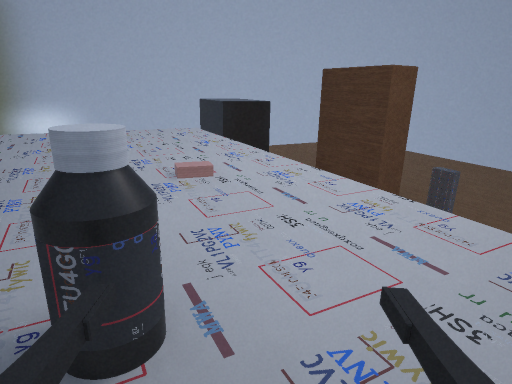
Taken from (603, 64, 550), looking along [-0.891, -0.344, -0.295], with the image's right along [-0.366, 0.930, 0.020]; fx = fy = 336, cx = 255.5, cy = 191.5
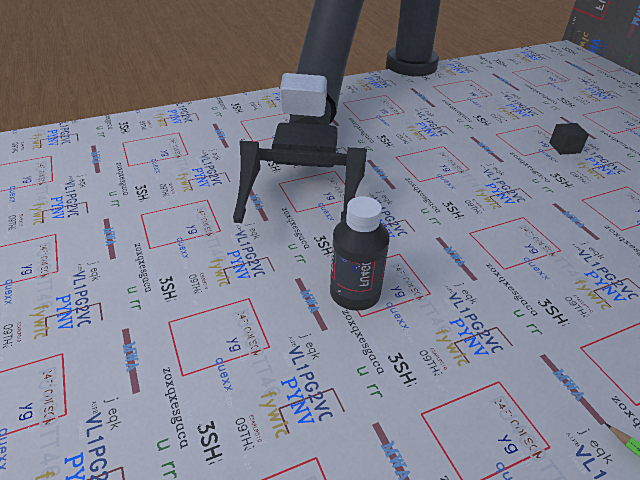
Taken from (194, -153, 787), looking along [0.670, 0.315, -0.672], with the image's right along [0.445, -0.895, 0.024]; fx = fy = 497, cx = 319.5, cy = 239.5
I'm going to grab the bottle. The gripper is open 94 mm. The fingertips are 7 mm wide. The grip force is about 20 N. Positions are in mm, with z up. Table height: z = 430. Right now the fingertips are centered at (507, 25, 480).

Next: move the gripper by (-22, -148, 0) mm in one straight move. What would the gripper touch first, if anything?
The bottle

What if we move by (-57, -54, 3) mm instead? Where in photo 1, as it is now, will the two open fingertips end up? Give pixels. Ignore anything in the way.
(115, 210) and (283, 213)

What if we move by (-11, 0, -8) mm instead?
(139, 293) and (378, 296)

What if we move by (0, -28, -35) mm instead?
(71, 349) and (297, 351)

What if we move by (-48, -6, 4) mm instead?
(179, 228) and (372, 230)

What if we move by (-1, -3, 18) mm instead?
(106, 242) and (377, 246)

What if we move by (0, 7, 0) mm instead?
(132, 296) and (401, 299)

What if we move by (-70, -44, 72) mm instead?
(134, 80) and (314, 84)
